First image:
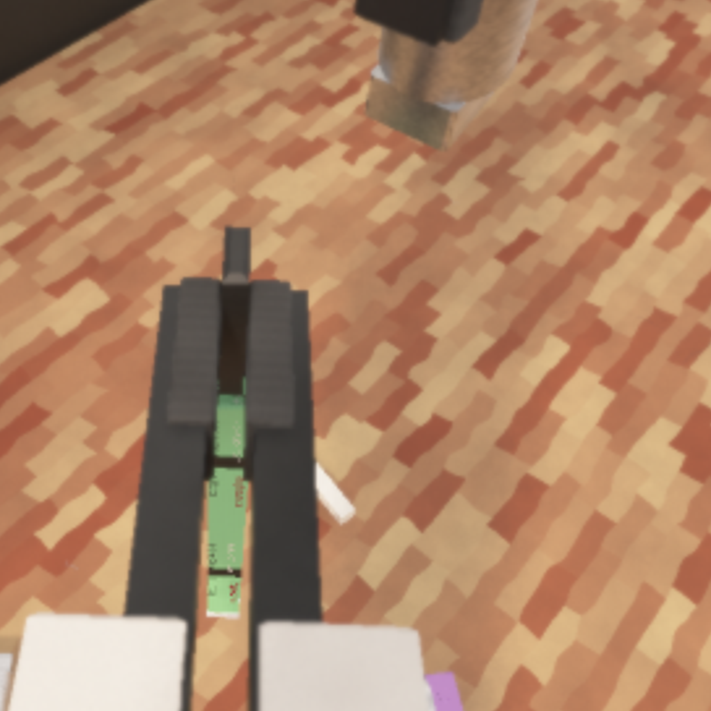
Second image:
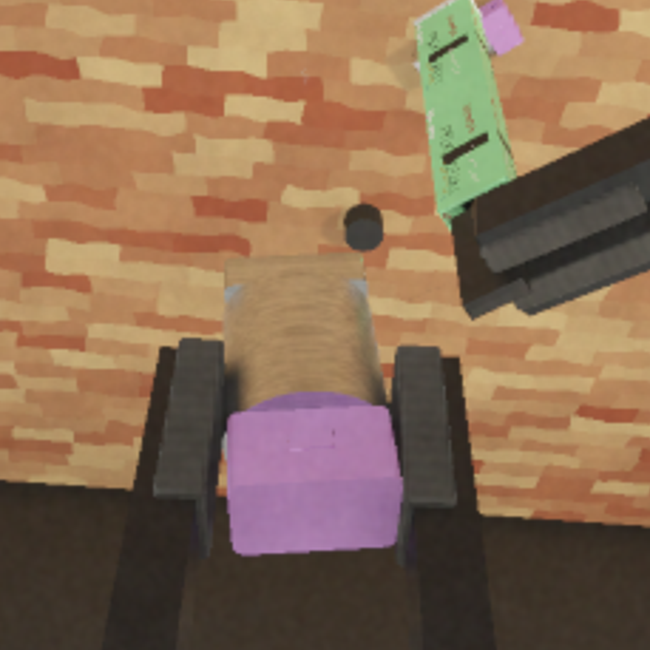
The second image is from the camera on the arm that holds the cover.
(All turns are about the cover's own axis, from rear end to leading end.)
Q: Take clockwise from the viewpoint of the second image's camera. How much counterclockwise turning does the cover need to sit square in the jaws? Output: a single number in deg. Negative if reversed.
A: -2
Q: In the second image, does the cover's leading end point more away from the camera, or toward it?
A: Away
